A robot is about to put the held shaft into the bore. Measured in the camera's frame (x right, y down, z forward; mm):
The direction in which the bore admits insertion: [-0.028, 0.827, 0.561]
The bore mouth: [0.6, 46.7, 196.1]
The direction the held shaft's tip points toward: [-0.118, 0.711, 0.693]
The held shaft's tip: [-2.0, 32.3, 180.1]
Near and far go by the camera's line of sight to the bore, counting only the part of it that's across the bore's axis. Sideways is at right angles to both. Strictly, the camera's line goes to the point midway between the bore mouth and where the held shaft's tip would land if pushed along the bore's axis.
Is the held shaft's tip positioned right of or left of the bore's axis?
left
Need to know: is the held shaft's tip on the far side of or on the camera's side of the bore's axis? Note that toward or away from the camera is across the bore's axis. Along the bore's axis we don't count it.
camera's side
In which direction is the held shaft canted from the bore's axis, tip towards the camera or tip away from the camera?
away
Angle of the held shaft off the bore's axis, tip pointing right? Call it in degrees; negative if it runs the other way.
-5
